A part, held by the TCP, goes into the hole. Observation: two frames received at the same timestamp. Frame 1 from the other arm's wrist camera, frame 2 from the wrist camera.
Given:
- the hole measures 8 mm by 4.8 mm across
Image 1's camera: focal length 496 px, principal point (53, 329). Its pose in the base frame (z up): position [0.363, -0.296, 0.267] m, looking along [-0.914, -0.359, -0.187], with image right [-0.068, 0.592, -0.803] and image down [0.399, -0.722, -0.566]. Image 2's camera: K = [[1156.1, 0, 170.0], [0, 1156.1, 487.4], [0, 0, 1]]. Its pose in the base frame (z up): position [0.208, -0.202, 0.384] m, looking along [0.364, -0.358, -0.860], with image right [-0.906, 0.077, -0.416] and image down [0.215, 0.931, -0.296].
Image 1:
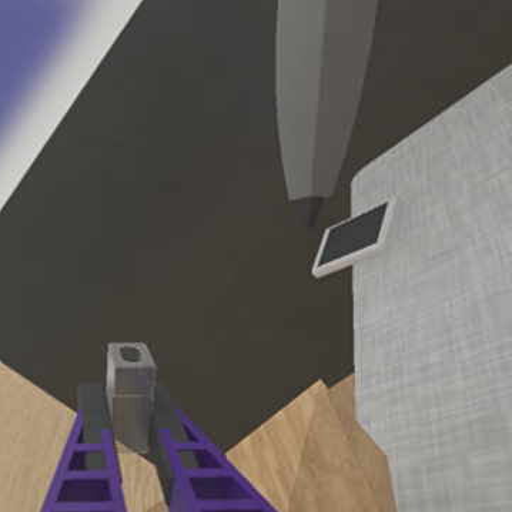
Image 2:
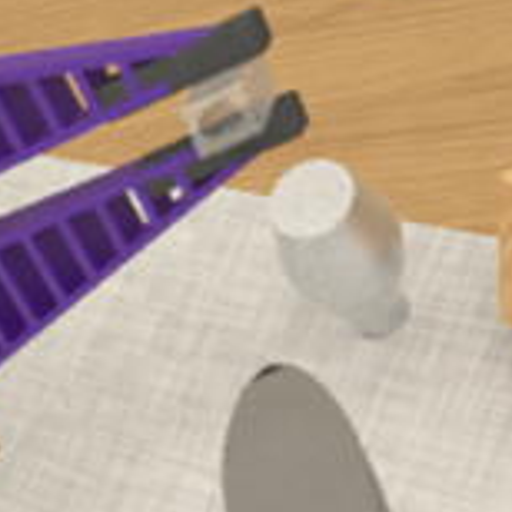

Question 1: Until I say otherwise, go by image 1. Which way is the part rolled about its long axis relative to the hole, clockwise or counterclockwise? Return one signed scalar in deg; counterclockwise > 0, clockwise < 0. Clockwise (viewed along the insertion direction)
-0.4

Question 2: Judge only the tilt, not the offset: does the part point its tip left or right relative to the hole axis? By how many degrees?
4.8° right

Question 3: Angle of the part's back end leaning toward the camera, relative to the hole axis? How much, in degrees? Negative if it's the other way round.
-13.4

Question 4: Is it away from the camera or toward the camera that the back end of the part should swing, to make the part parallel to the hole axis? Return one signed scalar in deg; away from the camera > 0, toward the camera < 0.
-13.4
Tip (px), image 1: (307, 229)
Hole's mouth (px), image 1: (131, 353)
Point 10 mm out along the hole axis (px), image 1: (133, 313)
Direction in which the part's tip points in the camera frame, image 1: [0.01, 0.99, 0.16]
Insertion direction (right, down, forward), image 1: [0.01, 0.92, 0.40]
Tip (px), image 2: (268, 370)
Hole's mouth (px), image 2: (220, 121)
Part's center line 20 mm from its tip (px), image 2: (283, 422)
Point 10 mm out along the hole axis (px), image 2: (211, 140)
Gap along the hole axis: 29.2 mm
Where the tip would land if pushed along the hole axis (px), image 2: (287, 293)
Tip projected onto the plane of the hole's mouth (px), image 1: (281, 357)
